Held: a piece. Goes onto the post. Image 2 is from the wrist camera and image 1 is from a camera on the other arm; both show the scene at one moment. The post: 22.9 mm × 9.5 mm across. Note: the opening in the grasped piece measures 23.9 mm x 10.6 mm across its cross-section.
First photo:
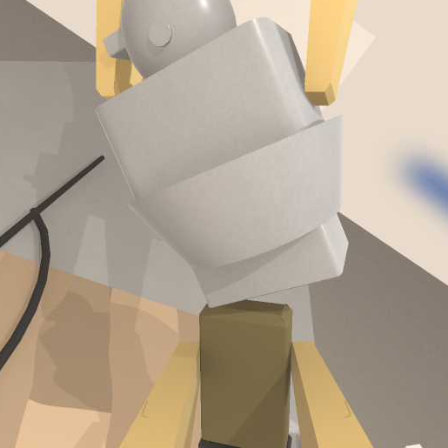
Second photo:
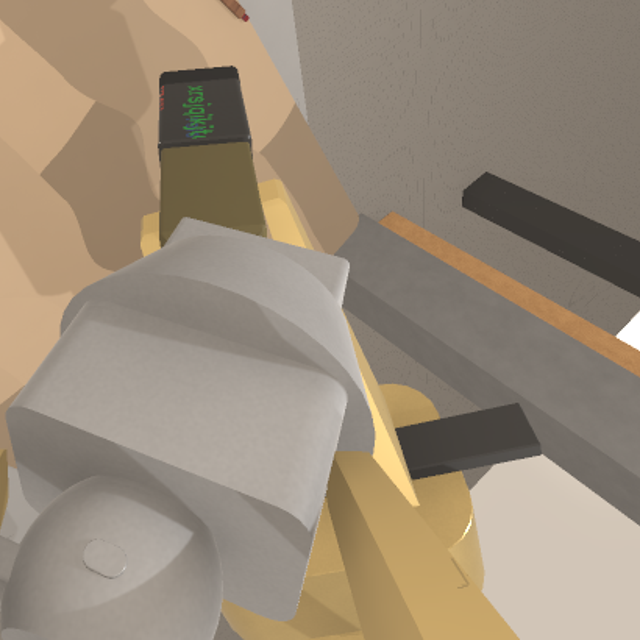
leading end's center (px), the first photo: (280, 274)
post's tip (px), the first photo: (246, 304)
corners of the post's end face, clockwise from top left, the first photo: (213, 294), (287, 303), (284, 316), (204, 306)
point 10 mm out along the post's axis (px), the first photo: (246, 268)
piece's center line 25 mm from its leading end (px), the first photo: (241, 181)
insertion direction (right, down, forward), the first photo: [-0.01, 0.98, 0.18]
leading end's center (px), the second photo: (259, 275)
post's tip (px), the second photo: (214, 251)
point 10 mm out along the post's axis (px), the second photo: (216, 282)
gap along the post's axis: 0.0090 m
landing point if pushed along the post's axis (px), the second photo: (254, 247)
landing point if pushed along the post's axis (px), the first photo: (279, 308)

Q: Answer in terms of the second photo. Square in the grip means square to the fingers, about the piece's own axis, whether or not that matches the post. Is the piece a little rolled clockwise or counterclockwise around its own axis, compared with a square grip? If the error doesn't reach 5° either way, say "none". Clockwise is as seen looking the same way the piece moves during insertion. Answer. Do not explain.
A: none

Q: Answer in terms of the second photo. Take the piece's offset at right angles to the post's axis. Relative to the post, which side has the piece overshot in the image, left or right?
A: Right

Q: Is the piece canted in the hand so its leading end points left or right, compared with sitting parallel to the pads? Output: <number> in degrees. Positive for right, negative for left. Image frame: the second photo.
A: 23

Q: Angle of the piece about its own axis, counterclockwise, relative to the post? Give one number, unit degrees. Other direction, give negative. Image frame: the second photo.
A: -6
